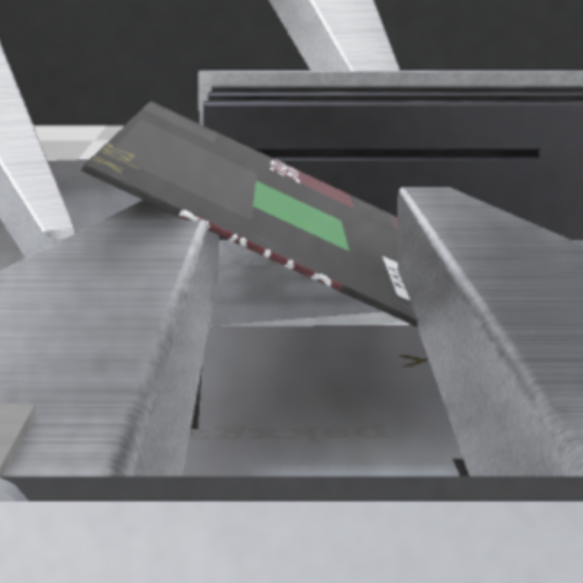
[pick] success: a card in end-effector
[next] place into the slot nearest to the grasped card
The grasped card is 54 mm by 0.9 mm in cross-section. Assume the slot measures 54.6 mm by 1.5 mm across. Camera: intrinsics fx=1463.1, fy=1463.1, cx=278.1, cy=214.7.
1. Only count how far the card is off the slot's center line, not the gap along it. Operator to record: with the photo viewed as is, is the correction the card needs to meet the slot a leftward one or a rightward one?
Rightward
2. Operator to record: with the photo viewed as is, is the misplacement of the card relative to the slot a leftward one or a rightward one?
Leftward
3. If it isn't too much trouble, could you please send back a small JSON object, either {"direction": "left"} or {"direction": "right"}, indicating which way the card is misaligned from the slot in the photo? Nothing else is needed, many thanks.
{"direction": "left"}
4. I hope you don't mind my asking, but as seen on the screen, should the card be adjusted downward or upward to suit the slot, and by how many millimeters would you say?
Downward, 0.9 mm
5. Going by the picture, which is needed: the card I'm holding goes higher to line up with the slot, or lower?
lower
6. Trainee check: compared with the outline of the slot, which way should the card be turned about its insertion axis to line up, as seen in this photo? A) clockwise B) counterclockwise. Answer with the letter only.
B
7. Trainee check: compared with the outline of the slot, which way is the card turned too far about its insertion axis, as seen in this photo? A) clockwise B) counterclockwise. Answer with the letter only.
A
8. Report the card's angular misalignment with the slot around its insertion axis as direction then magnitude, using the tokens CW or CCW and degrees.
CW 25
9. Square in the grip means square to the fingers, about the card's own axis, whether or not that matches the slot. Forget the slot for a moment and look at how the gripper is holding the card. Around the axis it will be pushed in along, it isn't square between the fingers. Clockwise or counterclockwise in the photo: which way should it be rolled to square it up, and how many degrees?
counterclockwise, 25 degrees
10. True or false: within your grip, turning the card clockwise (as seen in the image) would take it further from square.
True
